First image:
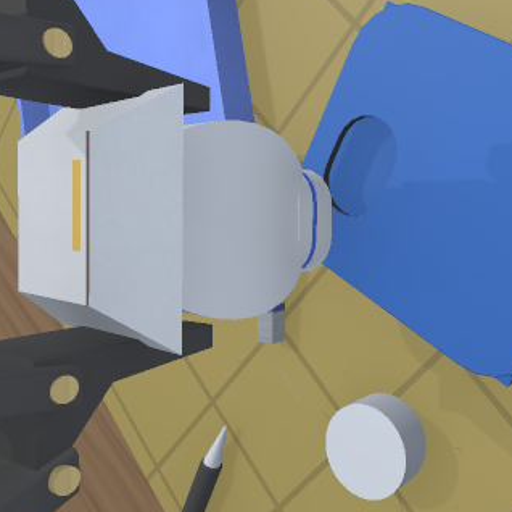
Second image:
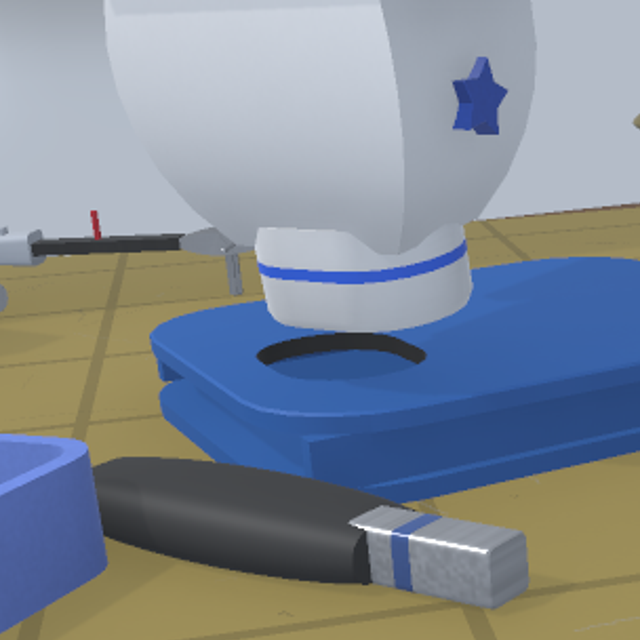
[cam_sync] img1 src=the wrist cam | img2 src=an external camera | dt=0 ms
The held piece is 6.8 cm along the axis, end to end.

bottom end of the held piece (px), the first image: (306,220)
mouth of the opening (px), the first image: (358,166)
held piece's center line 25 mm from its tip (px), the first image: (234,219)
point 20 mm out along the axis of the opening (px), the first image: (315,160)
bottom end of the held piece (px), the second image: (371,306)
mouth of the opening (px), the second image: (340,354)
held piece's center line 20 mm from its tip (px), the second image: (342,150)
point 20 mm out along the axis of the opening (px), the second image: (325,212)
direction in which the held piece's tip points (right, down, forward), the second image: [0.10, 0.90, 0.42]
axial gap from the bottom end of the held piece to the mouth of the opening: 10 mm
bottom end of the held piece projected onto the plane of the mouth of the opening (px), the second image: (379,384)
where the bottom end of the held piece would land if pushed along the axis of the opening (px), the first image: (328,220)
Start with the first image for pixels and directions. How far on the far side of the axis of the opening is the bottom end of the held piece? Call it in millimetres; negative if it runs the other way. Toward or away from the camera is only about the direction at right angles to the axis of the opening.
9
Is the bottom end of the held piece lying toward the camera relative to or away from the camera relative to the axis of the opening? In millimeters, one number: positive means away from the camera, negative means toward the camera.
9
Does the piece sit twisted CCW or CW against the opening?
It sits twisted 28° CCW.
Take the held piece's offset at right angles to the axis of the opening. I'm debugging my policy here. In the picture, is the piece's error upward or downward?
Downward
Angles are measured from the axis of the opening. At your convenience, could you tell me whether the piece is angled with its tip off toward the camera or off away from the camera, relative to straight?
Toward
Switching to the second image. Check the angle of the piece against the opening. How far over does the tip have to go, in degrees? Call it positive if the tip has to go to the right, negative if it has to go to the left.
-5°
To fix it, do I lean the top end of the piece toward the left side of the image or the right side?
Right side
